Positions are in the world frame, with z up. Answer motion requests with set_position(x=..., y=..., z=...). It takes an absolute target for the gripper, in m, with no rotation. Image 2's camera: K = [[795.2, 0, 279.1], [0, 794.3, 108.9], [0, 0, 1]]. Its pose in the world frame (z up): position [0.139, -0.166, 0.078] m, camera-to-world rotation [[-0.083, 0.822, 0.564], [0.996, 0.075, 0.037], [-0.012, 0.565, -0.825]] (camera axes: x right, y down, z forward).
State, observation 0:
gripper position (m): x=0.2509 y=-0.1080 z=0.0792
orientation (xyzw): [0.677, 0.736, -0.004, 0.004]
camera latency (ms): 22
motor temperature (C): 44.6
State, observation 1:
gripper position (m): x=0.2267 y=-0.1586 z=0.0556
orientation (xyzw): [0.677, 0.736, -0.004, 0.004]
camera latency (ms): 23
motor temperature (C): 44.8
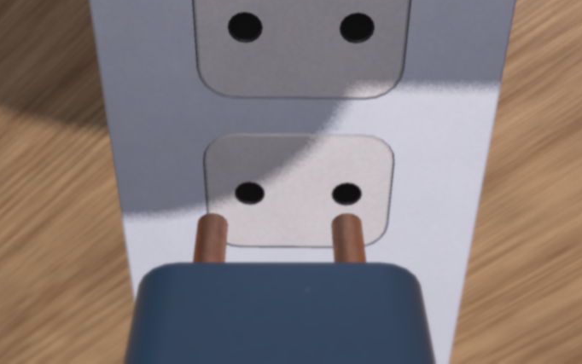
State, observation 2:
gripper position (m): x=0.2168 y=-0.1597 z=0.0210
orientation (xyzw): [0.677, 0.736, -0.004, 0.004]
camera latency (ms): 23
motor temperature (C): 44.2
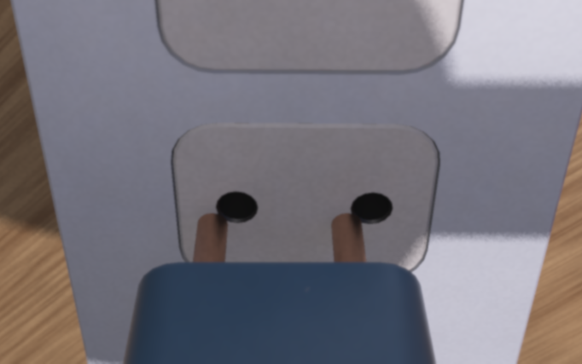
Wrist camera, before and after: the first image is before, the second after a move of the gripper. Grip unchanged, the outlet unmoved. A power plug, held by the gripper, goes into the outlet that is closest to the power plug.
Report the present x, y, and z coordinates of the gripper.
x=0.2168 y=-0.1597 z=0.0210

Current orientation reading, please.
[0.677, 0.736, -0.004, 0.004]

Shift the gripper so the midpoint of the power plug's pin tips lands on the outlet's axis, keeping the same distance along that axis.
set_position(x=0.2141, y=-0.1564, z=0.0210)
